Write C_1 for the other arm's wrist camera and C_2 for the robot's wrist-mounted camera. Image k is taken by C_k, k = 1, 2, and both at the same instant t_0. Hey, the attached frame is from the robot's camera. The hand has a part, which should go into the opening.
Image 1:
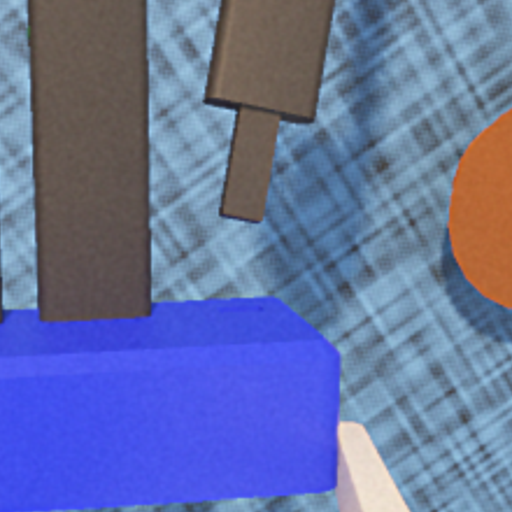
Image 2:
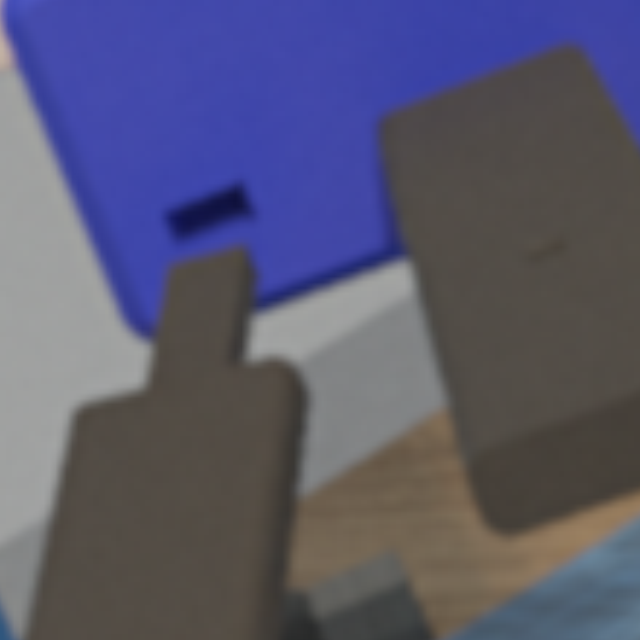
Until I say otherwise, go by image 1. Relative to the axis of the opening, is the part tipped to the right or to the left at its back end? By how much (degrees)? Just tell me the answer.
Right, 10°
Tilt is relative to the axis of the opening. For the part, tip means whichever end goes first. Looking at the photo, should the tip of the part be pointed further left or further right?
It should be pointed further right.
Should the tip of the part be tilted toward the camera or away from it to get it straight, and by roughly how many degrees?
Away from the camera, 19°
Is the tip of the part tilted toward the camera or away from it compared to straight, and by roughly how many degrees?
Toward the camera, 19°
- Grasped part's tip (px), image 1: (240, 219)
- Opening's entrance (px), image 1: (240, 308)
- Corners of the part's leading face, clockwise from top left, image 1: (217, 216), (222, 213), (262, 221), (257, 224)
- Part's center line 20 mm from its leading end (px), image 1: (270, 45)
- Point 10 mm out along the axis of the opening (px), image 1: (240, 221)
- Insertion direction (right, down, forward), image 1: [0.02, 0.97, 0.24]
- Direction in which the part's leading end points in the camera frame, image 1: [-0.18, 0.98, -0.06]
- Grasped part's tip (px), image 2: (214, 267)
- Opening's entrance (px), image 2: (210, 216)
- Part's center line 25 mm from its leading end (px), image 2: (161, 571)
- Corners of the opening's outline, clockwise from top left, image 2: (161, 212), (242, 180), (258, 221), (177, 252)
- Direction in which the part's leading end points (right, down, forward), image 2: [0.16, -0.66, 0.73]
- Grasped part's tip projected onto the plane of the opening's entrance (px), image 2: (210, 215)
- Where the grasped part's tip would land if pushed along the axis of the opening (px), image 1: (239, 308)
